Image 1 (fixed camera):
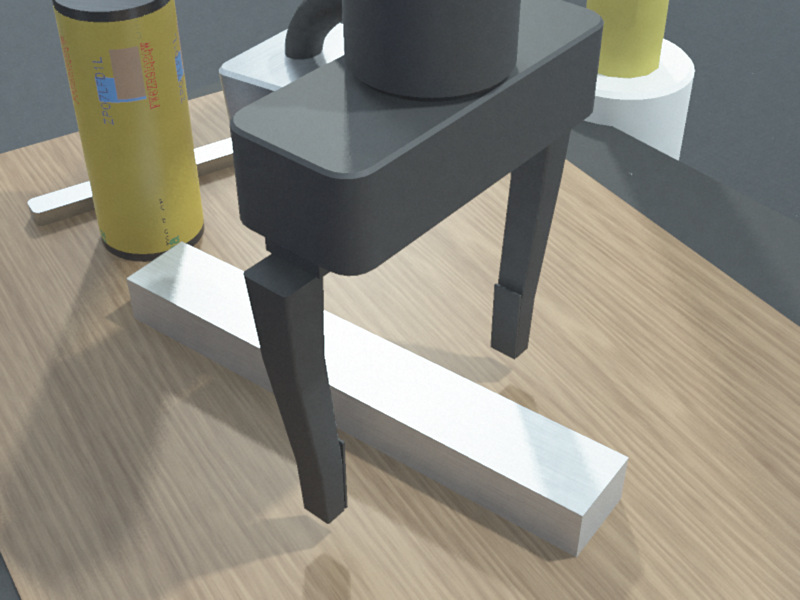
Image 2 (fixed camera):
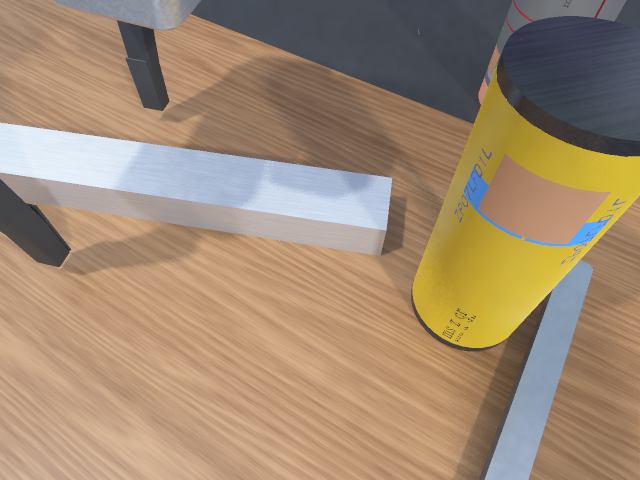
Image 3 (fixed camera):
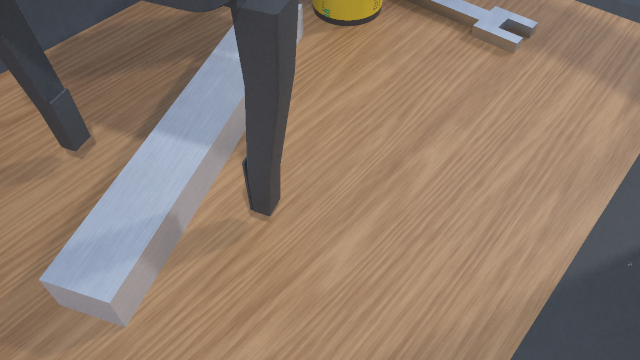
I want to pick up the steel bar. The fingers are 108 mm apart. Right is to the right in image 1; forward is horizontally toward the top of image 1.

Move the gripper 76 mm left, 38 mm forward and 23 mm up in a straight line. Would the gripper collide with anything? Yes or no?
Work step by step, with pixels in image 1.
Path of the gripper's tip: (424, 421) to (244, 319)
Height above the table: 13 mm to 36 mm
Nothing is in the way.
Answer: No
